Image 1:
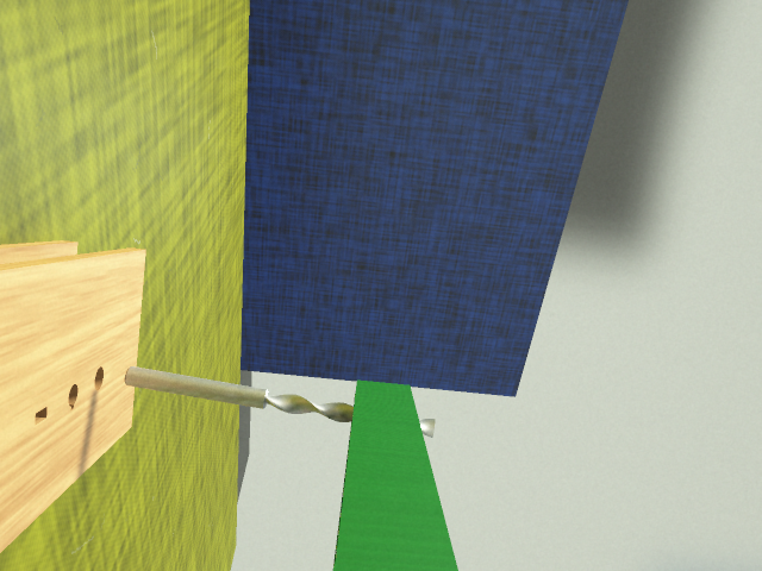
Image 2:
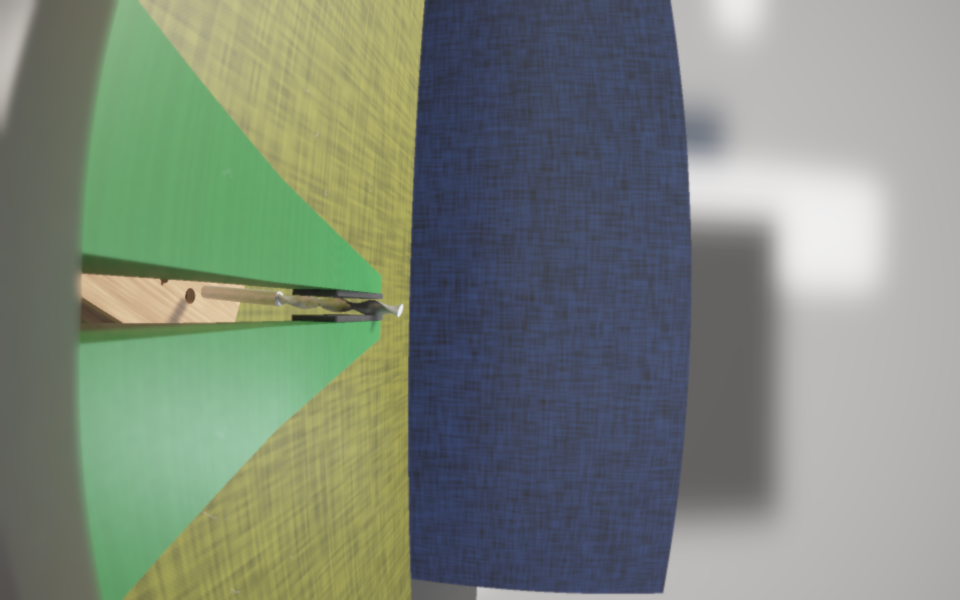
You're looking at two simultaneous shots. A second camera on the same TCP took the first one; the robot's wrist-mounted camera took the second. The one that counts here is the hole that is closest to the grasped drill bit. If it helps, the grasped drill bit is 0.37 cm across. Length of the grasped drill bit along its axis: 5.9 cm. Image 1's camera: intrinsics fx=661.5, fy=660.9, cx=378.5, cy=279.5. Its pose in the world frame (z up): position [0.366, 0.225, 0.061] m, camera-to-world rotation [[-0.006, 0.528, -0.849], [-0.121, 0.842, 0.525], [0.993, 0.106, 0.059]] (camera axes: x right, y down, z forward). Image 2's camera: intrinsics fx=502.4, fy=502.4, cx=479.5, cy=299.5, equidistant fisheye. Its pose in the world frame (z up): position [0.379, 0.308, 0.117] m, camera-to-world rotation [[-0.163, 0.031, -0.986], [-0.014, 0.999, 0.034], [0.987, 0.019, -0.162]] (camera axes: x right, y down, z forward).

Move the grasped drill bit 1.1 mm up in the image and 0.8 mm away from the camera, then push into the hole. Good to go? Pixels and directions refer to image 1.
No. That move goes the wrong way. Tilt the grasped drill bit's back end 4 degrees up in the image, pivoting on its leading end. Shift the grasped drill bit 1.1 mm down in the image and 0.8 mm away from the camera. Then slide it straight in.
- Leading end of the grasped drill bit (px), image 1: (127, 375)
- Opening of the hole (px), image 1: (99, 378)
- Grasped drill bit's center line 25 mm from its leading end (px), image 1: (259, 398)
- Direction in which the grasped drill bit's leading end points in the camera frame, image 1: [-0.98, -0.18, -0.05]
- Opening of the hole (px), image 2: (190, 296)
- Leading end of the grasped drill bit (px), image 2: (204, 291)
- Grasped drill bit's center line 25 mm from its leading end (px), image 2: (275, 298)
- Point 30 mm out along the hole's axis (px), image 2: (277, 297)
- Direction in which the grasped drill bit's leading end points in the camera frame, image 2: [-0.98, -0.08, 0.21]
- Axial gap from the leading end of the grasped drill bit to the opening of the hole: 5.3 mm
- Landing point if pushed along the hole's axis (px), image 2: (190, 291)
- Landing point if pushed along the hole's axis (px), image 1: (98, 372)
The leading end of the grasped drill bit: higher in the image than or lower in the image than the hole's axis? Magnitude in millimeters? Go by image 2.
1.3 mm higher
